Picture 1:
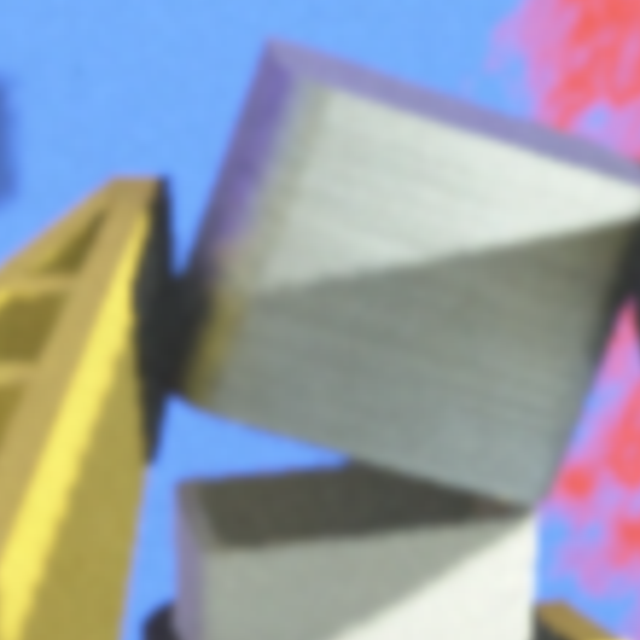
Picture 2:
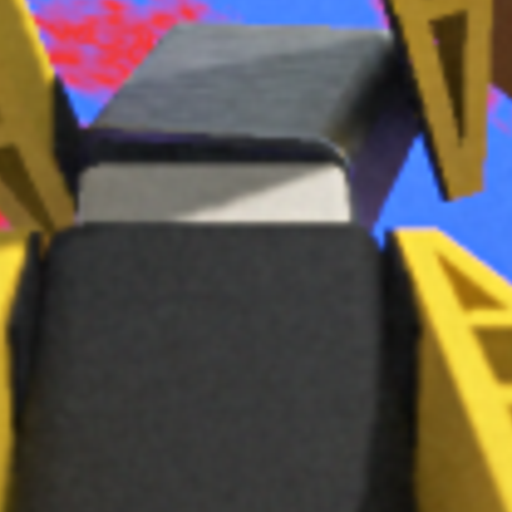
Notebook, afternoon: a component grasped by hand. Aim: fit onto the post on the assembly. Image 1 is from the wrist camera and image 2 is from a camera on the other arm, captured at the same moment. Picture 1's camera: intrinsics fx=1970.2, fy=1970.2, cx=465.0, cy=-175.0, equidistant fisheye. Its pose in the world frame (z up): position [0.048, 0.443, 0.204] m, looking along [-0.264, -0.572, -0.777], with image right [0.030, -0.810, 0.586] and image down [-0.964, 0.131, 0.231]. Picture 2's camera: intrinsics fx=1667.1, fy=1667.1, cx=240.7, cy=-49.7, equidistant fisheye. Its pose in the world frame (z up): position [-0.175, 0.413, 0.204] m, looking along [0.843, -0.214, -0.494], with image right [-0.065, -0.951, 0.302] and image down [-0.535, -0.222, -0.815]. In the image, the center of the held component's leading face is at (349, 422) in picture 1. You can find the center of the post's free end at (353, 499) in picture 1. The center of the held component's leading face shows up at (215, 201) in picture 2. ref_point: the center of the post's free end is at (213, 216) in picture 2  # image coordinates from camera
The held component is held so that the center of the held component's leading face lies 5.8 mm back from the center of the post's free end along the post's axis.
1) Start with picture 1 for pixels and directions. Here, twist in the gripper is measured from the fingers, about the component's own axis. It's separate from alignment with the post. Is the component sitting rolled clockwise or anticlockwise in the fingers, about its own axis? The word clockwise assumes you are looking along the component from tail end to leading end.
Anticlockwise

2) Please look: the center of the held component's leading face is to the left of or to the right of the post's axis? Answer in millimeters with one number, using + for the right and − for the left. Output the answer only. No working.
0

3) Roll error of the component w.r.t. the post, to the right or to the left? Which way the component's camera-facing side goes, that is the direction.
Left

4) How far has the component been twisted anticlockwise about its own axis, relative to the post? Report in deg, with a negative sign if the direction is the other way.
-8

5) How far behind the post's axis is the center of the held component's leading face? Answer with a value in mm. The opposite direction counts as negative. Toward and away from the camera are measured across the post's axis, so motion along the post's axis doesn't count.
+2

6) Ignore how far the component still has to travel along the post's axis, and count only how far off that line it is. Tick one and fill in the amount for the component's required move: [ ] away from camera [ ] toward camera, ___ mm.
Toward camera, 2 mm

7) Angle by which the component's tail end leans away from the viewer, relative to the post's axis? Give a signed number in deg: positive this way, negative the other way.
+8

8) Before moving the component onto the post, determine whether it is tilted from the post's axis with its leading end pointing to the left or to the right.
Left

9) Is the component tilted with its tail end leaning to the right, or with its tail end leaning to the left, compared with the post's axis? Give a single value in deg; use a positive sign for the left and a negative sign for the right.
-18
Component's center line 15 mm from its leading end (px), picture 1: (415, 251)
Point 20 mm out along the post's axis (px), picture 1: (361, 269)
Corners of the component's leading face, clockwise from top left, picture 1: (151, 328), (509, 433), (560, 515), (164, 406)
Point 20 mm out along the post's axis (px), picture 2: (212, 113)
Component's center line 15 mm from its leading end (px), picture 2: (258, 135)
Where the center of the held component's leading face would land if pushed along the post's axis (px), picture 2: (215, 233)
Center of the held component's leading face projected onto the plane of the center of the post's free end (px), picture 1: (348, 485)

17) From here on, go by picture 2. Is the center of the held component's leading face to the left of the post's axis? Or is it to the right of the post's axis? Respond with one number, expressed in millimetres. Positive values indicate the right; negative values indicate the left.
0

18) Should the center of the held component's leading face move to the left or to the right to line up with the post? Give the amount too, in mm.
0 mm
